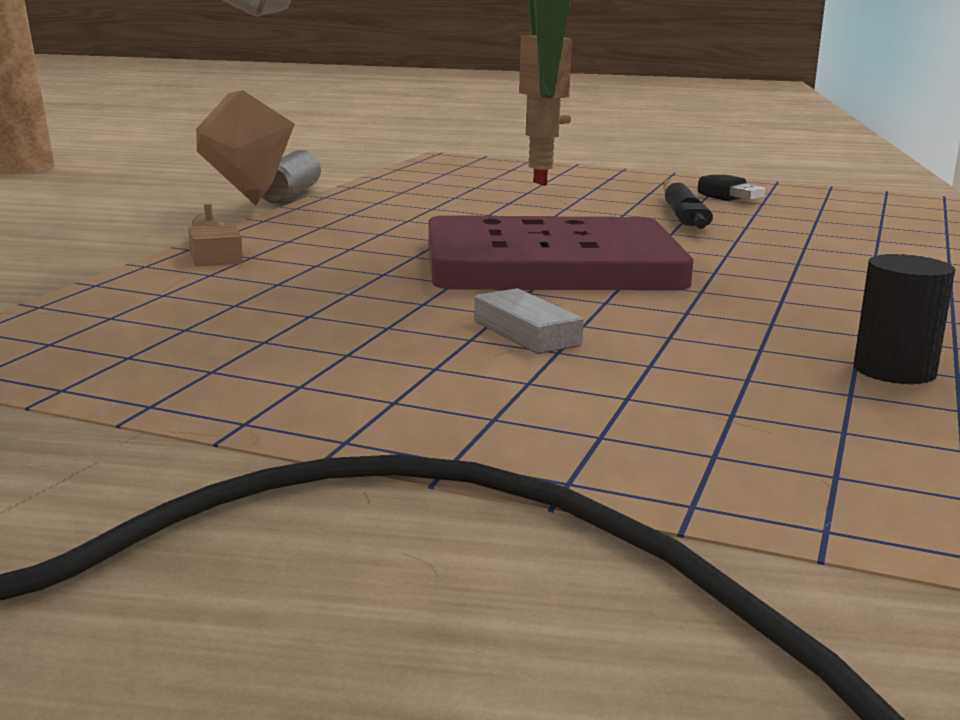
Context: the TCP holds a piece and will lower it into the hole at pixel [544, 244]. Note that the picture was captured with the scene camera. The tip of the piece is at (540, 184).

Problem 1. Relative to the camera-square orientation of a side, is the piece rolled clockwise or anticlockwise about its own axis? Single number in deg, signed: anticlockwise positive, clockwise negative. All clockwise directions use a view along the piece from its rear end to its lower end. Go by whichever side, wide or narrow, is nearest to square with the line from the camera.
34
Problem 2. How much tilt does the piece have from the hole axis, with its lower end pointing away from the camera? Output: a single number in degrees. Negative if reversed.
0
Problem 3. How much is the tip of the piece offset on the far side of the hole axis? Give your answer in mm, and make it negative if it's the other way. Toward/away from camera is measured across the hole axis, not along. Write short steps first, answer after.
Lower end at (540, 184), hole at (544, 244)
Gap along the axis ≈ 19.9 mm
Pushed straight in, it lands at (537, 237)
Its miss has a component of 6.5 px further from the camera
Scale that way ≈ 0.66 px/mm
Offset = 6.5 / 0.66 = 9.8 mm
=> 9.8
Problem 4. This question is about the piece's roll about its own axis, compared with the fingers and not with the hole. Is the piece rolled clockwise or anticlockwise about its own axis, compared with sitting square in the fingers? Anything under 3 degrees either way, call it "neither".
anticlockwise
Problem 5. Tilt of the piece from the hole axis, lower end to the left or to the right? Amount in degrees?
0 degrees
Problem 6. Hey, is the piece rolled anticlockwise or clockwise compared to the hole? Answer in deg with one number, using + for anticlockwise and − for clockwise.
27
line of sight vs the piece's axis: 79 degrees
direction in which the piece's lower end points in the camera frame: [-0.02, 0.94, 0.34]
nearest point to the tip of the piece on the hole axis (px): (547, 189)
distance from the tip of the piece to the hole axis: 10.2 mm
